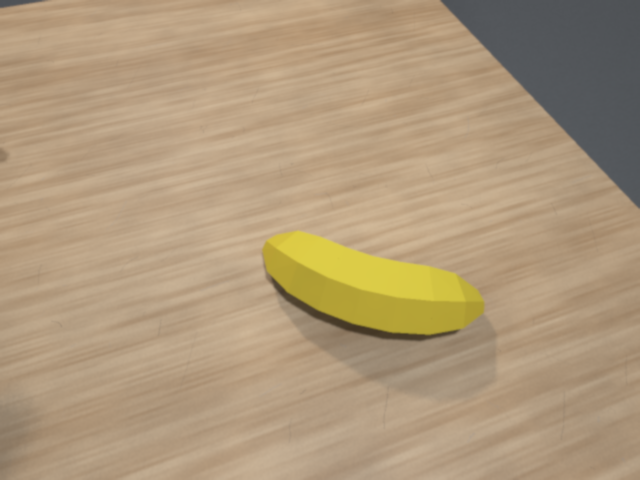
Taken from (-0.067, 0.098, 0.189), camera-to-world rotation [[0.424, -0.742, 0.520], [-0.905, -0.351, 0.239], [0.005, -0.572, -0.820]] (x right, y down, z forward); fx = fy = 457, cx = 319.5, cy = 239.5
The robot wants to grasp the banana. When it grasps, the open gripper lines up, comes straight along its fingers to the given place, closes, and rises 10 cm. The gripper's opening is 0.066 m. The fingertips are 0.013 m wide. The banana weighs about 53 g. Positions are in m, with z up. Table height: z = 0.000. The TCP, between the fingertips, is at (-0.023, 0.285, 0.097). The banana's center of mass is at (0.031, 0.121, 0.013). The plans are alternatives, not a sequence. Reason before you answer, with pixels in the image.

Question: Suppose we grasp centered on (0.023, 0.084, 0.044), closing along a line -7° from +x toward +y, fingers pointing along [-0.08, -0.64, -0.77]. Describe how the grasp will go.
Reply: Open fingertips: (420, 378) and (492, 235)
Their height above the table: 0.044 m
Way in: clear.
Between the pads: nothing. They close 0.018 m to the side of it.
Answer: The fingers miss it, and close on air.

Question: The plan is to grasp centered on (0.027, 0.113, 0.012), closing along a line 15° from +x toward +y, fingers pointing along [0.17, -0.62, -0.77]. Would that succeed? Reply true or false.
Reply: Open fingertips: (369, 374) and (384, 238)
Their height above the table: 0.012 m
Way in: clear.
The fingers overlap it by 0.027 m from their tips.
Width at the pads: 0.034 m
Once gripped, the pads press on it about 10° from head-on.
Weight: about 53 g
Center of mass: (365, 284)
The pads can hold that.
Answer: true
